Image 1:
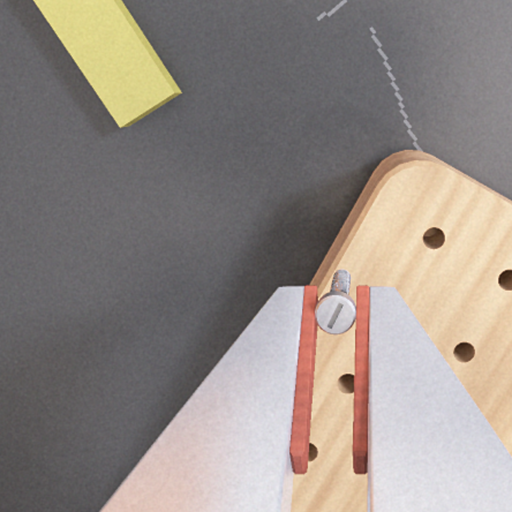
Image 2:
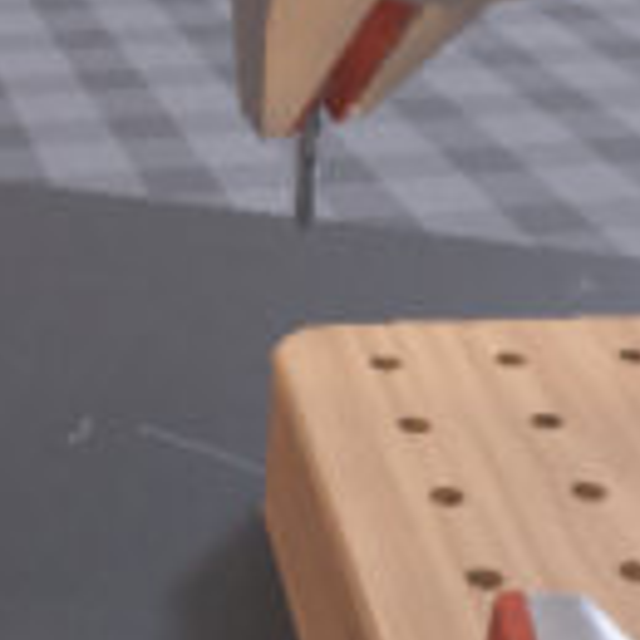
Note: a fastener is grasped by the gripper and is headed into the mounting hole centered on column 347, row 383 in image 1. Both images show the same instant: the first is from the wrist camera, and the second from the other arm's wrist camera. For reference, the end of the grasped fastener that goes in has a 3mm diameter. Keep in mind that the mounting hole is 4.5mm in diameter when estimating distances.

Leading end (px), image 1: [342, 277]
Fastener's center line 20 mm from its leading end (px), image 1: [335, 313]
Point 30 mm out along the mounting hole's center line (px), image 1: [346, 455]
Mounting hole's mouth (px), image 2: [447, 496]
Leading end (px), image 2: [303, 228]
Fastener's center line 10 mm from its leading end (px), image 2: [306, 152]
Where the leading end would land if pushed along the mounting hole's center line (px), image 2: [291, 401]
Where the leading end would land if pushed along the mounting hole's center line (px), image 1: [344, 246]
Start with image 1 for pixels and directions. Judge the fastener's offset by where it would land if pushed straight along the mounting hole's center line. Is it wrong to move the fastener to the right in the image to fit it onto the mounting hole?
No
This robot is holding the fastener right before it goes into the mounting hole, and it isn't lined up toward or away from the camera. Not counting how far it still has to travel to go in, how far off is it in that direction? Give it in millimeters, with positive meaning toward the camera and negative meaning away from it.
+29.0 mm
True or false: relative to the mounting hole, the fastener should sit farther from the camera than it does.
True
